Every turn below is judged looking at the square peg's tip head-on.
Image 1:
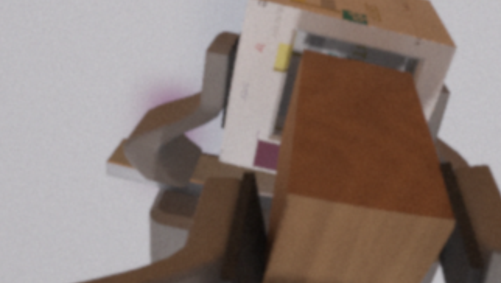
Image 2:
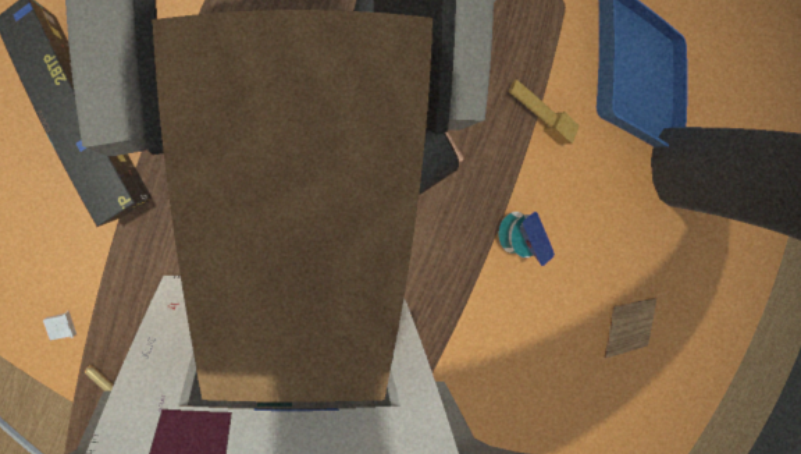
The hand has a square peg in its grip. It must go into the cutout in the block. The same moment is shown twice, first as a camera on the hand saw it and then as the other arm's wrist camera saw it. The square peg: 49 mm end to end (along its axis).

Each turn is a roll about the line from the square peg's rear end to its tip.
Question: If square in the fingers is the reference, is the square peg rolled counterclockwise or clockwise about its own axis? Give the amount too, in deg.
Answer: Counterclockwise, 17.4°
